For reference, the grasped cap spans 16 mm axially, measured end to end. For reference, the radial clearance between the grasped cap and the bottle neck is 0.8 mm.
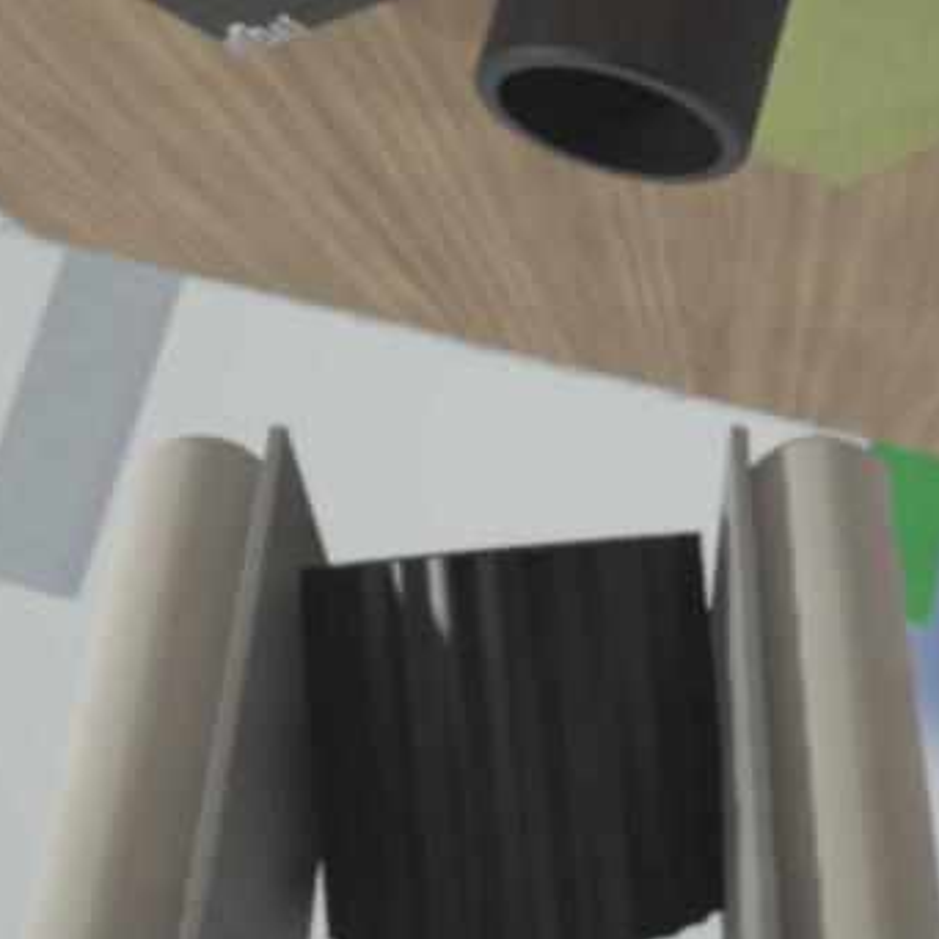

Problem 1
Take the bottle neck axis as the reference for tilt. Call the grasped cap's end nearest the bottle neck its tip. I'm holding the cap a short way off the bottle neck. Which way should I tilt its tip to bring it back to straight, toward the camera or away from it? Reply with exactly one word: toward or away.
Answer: away

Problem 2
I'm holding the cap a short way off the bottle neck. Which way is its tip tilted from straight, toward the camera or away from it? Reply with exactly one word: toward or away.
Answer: toward

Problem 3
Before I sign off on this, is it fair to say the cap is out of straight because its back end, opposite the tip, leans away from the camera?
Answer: Yes

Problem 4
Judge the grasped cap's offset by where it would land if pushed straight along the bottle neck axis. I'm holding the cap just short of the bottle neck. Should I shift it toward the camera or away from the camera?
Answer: I should shift it toward the camera.

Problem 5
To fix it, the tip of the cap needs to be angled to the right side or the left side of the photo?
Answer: It needs to be angled to the right side.

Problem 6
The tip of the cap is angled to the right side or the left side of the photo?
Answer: It is angled to the left side.
